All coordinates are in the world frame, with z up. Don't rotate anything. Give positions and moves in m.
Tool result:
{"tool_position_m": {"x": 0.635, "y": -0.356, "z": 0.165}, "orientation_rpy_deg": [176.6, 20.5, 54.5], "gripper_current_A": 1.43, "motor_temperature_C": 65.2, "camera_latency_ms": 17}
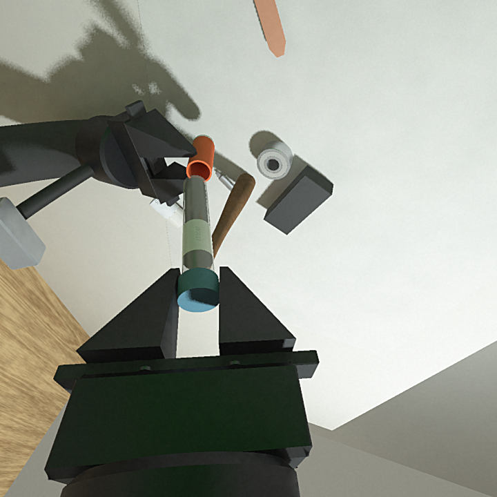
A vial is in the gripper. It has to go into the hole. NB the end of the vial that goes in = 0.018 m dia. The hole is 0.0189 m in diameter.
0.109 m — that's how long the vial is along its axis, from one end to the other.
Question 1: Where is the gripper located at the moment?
{"x": 0.635, "y": -0.356, "z": 0.165}
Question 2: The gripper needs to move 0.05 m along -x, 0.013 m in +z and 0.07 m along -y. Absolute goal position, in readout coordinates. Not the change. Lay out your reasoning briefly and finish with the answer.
Now at {"x": 0.635, "y": -0.356, "z": 0.165}
Move by {"x": -0.050, "y": -0.070, "z": 0.013}
x: 0.635 - 0.050 = 0.585
y: -0.356 - 0.070 = -0.426
z: 0.165 + 0.013 = 0.178
=> {"x": 0.585, "y": -0.426, "z": 0.178}
